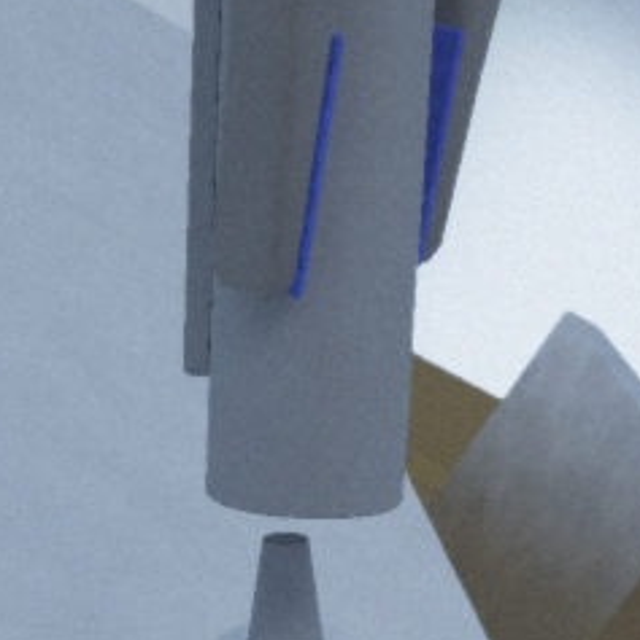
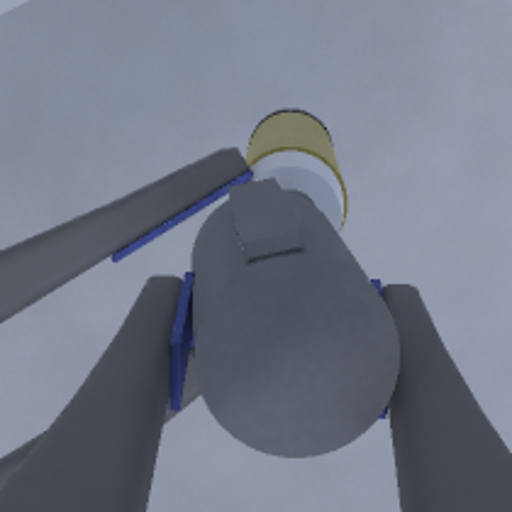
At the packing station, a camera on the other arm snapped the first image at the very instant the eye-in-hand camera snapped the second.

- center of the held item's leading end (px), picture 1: (304, 497)
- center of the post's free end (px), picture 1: (285, 538)
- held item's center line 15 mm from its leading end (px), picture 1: (311, 339)
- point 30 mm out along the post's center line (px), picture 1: (286, 230)
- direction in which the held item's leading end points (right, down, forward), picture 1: [-0.04, 0.96, 0.27]
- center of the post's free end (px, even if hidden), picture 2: (289, 228)
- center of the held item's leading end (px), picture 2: (266, 264)
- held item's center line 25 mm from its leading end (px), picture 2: (278, 299)
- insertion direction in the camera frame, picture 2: [0.02, -0.12, 0.99]
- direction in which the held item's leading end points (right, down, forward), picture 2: [-0.04, -0.13, 0.99]
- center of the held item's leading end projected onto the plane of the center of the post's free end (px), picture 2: (267, 258)
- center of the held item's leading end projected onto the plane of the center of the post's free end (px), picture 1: (303, 551)
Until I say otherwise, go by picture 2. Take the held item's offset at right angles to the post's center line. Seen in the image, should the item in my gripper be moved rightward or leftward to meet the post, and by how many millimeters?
Rightward, 2.8 mm
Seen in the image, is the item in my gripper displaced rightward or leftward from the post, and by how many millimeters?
Leftward, 2.8 mm
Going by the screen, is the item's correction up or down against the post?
The correction is up on the screen.
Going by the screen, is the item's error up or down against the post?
The error is down on the screen.
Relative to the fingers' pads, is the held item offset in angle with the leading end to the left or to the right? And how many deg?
4° left
